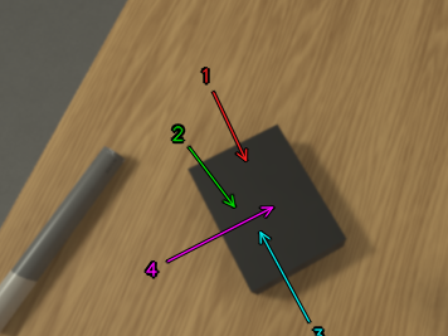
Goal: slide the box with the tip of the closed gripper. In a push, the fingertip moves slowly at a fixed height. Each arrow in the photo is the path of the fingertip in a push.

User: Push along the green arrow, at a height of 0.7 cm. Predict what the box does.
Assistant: It slides, and turns counterclockwise by about 15° (seen from above).
